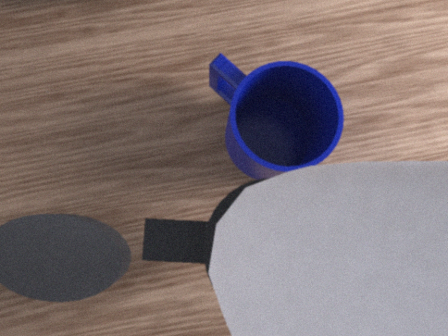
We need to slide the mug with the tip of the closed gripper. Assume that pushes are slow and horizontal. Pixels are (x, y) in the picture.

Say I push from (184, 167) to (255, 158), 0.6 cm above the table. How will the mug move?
It slides, and turns counterclockwise by about 30° (seen from above).
